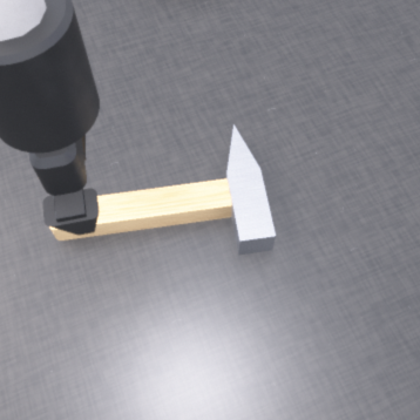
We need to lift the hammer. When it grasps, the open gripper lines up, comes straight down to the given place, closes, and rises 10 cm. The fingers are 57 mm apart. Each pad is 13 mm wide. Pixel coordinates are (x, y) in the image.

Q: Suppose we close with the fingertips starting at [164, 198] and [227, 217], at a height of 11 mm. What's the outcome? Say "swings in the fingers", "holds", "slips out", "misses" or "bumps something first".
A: bumps something first
